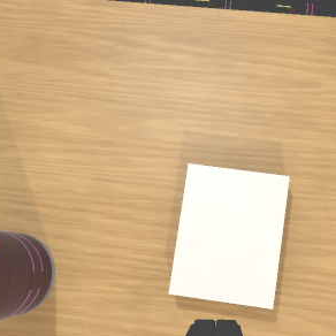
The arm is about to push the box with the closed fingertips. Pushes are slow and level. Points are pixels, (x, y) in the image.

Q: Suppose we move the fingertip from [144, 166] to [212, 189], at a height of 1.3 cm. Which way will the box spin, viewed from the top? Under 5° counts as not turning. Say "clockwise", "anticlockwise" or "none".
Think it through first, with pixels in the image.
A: In the image, it goes mostly right.
The center of mass is at [230, 235].
The push's line passes above the center of mass.
Pushing right, above the center of mass, turns it clockwise.
Answer: clockwise
